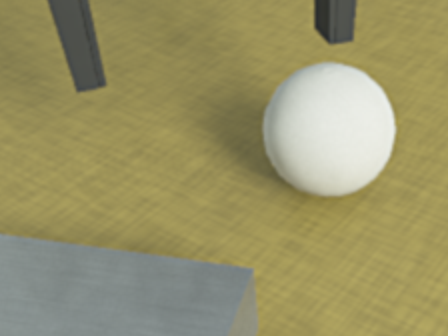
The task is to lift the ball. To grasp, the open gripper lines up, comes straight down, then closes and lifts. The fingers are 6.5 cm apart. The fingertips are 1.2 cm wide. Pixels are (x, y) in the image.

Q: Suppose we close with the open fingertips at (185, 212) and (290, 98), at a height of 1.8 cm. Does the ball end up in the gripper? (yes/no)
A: no
